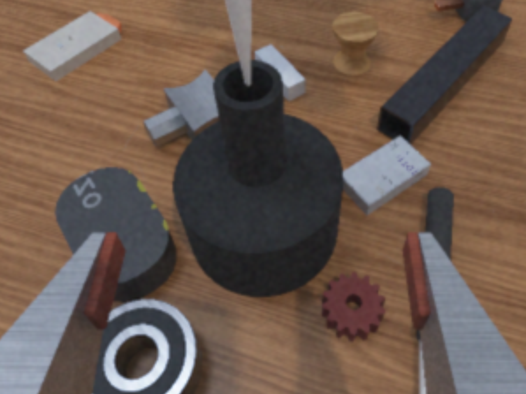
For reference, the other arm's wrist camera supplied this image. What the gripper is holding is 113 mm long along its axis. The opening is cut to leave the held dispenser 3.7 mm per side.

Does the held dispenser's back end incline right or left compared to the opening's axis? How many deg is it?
0 deg
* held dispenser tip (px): (248,83)
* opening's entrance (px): (248,83)
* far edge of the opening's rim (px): (246,66)
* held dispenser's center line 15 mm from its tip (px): (243,48)
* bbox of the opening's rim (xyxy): [222, 66, 273, 102]
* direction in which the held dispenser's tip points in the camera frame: [0.00, 0.64, 0.77]
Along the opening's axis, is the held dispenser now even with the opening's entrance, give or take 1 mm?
yes
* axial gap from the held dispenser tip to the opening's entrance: 0 mm
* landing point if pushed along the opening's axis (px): (248,83)
